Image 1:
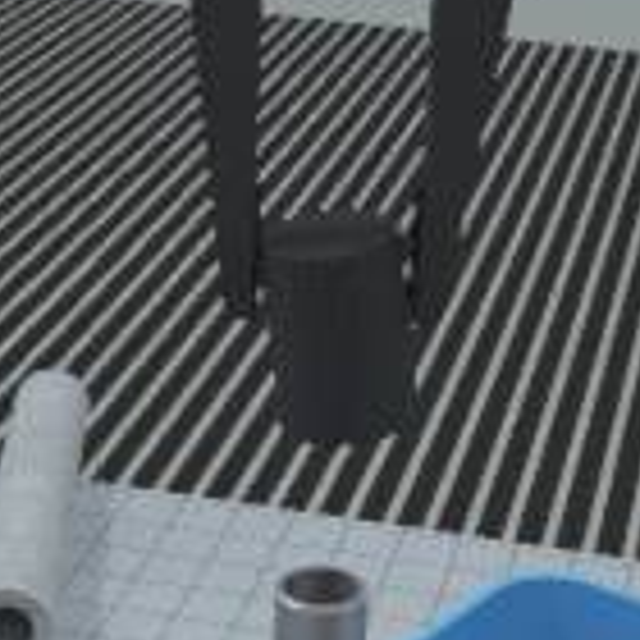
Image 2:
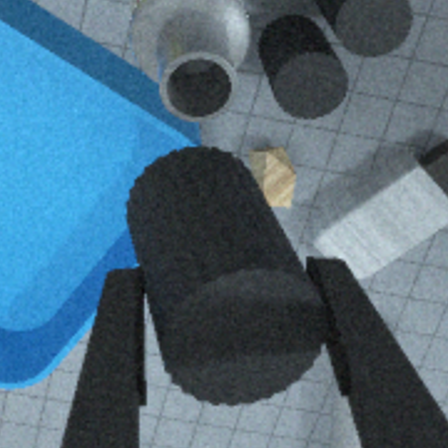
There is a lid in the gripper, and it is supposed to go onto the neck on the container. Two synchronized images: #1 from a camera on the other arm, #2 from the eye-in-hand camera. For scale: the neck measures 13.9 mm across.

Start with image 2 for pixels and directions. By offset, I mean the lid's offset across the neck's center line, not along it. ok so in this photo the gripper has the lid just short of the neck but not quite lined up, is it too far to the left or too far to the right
too far to the left

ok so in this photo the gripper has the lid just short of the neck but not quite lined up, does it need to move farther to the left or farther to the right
farther to the right

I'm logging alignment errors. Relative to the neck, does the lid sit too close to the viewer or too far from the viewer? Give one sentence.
It sits too far from the viewer.

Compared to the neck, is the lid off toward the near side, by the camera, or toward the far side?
Toward the far side, 7 mm.
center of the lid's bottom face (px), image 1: (349, 416)
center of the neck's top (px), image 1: (322, 587)
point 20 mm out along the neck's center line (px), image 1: (328, 463)
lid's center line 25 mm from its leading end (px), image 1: (331, 256)
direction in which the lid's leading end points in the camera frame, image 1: [0.10, 0.93, 0.36]
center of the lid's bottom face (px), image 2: (192, 204)
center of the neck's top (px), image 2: (198, 88)
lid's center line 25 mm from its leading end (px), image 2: (237, 319)
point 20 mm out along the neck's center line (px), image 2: (209, 146)
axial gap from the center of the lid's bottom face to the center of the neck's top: 2.4 cm
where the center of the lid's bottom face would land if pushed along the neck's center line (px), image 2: (182, 126)
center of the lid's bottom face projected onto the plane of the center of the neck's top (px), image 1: (340, 563)
